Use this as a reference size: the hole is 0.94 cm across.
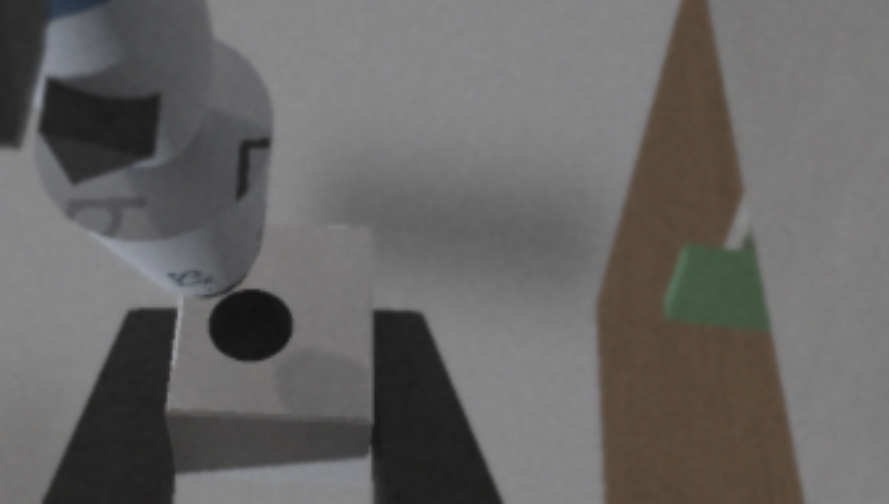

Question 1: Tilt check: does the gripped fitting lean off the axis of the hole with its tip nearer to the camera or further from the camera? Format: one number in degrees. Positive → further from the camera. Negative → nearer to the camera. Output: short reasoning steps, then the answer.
If it were straight, the gripped fitting would be seen about 35° from end-on
It's seen about 25° from end-on
Its tail end leans 35 - 25 = 10° nearer to the camera, so its tip points further from the camera
So: 10
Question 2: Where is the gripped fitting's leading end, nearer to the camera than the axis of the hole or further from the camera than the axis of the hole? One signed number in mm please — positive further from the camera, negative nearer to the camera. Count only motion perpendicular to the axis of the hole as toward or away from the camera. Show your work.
Tip at (213, 265), hole at (250, 324)
Gap along the axis ≈ 11.4 mm
Pushed straight in, it lands at (217, 323)
Its miss has a component of 3.1 px further from the camera
Scale that way ≈ 7.76 px/mm
Offset = 3.1 / 7.76 = 0.4 mm
So: 0.4
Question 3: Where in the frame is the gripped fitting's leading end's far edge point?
(210, 235)
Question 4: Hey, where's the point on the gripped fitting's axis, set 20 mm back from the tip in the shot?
(173, 175)
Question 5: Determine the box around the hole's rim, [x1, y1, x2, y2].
[208, 289, 293, 362]
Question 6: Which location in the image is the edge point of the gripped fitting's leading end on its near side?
(215, 295)
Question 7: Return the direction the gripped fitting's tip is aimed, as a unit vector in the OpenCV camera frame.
[0.11, 0.42, 0.90]
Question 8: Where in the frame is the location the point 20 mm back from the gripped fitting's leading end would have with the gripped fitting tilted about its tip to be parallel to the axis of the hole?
(202, 137)
